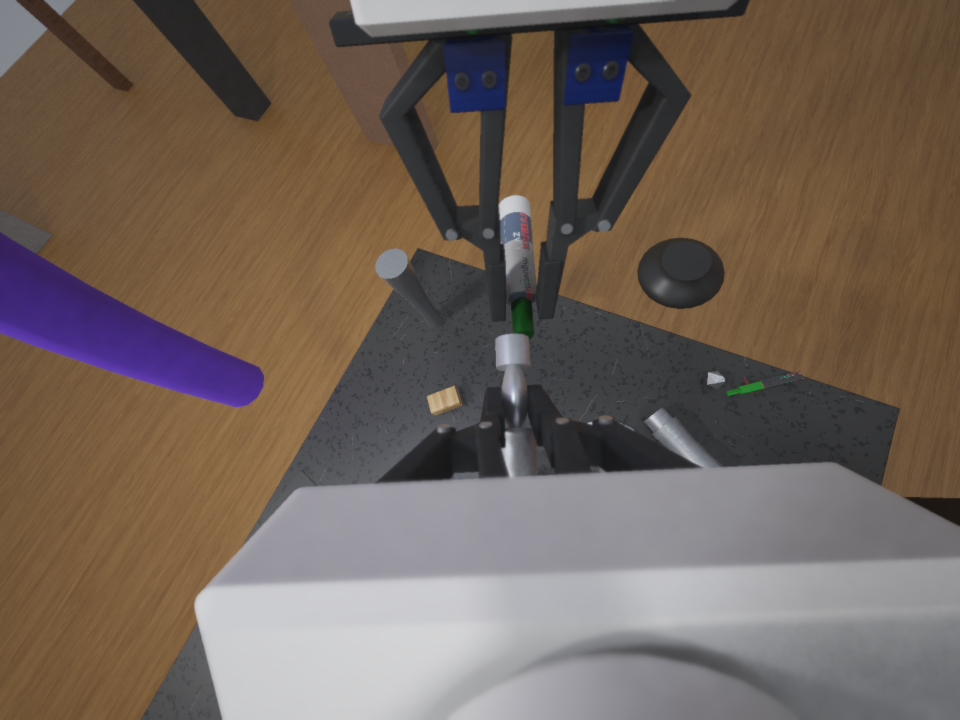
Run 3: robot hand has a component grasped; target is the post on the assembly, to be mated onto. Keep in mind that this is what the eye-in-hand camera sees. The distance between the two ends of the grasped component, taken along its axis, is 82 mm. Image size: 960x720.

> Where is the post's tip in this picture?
(523,338)

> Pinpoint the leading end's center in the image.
(512,338)

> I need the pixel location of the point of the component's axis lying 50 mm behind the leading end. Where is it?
(516,439)

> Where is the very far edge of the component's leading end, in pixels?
(512,343)

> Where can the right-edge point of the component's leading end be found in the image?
(528,337)

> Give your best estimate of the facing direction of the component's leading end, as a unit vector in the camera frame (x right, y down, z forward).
[-0.02, -0.97, 0.26]

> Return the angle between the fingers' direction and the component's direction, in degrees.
63°

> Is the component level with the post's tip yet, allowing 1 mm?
yes

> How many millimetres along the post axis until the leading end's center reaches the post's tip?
0.6 mm

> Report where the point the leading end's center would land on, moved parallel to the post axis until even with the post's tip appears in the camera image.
(512,337)

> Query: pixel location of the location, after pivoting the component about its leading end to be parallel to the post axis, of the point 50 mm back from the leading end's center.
(518,438)

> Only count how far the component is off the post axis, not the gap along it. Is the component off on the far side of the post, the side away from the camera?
No

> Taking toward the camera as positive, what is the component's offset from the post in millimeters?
2.4 mm

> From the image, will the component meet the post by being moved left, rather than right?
No

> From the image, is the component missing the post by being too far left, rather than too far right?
Yes

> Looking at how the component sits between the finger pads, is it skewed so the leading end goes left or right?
right

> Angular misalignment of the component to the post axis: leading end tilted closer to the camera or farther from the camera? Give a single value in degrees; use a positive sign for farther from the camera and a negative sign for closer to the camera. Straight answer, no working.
-3
